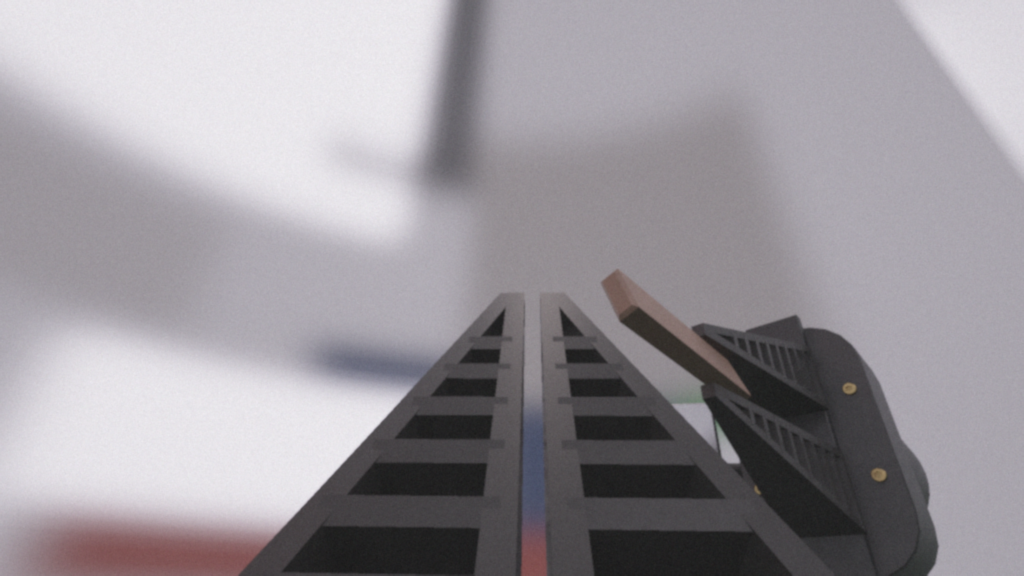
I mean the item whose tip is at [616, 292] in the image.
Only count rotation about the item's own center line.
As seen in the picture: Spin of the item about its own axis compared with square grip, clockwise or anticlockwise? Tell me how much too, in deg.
anticlockwise, 20.0°

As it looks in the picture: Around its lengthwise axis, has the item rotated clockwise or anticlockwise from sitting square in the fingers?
anticlockwise

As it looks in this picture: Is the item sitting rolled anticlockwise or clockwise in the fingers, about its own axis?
anticlockwise

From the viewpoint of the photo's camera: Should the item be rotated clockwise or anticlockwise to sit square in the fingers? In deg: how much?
clockwise, 20.0°
